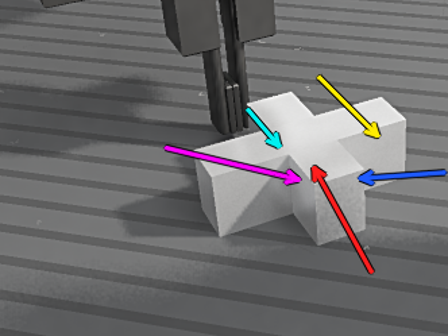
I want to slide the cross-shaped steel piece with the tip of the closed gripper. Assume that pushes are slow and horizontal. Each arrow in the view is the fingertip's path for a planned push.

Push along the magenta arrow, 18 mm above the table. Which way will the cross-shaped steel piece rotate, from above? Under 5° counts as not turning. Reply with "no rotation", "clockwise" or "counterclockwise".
counterclockwise
